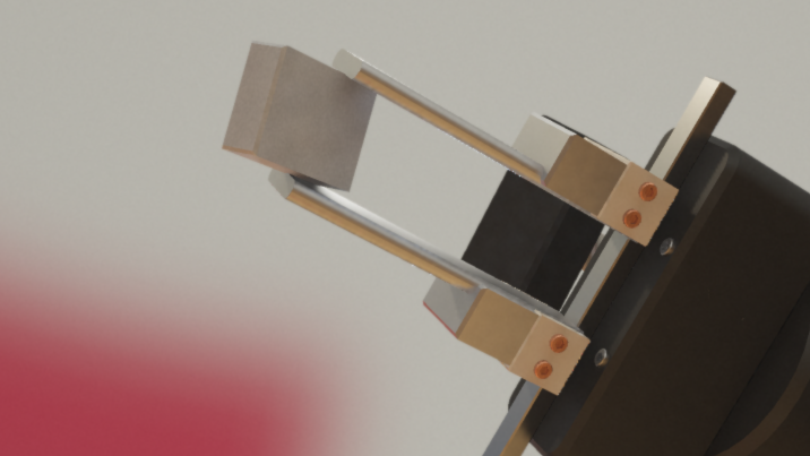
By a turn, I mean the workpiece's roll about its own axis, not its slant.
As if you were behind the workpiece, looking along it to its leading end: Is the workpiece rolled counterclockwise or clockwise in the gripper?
Clockwise
